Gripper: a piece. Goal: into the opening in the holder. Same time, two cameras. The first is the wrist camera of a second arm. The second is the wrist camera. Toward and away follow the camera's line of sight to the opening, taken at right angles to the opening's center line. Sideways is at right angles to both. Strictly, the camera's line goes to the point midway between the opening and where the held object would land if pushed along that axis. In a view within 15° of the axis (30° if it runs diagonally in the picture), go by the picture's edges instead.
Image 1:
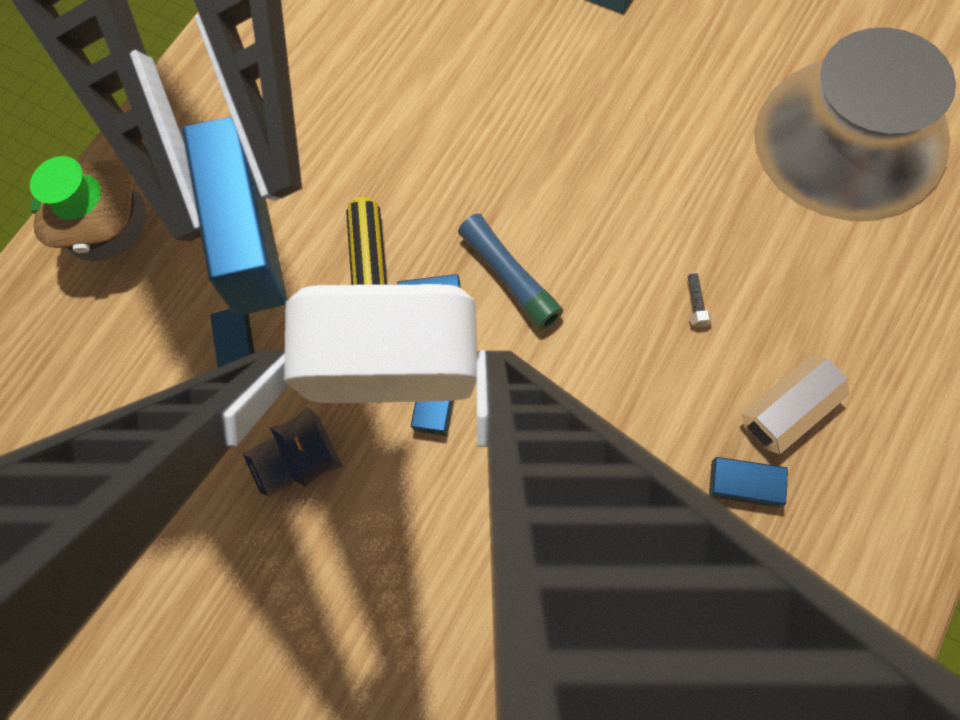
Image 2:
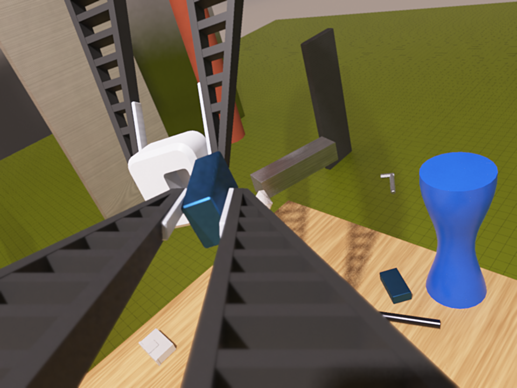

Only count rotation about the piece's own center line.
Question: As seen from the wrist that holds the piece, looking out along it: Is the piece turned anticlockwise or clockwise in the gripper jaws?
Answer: anticlockwise
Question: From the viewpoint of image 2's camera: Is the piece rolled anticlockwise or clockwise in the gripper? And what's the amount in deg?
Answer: 22° anticlockwise
